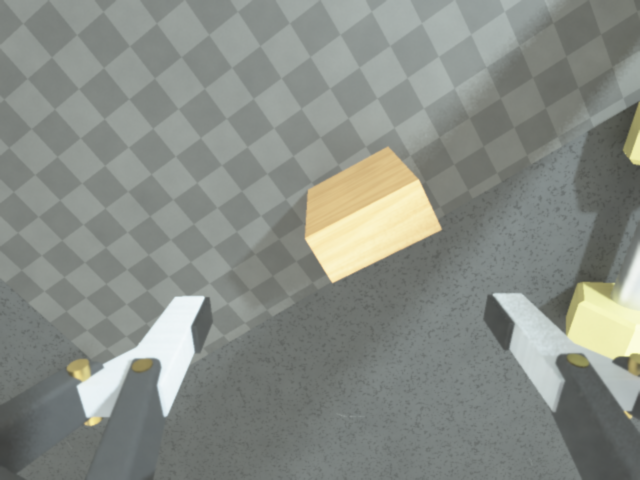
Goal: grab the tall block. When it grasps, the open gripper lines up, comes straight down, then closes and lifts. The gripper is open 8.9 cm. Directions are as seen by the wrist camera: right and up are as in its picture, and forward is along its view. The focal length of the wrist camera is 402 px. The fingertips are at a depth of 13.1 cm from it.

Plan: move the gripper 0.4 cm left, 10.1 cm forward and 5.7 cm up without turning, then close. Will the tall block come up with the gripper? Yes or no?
No

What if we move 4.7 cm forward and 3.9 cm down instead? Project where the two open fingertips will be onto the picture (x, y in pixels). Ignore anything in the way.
(240, 379) and (441, 377)

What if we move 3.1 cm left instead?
(114, 309) and (388, 306)
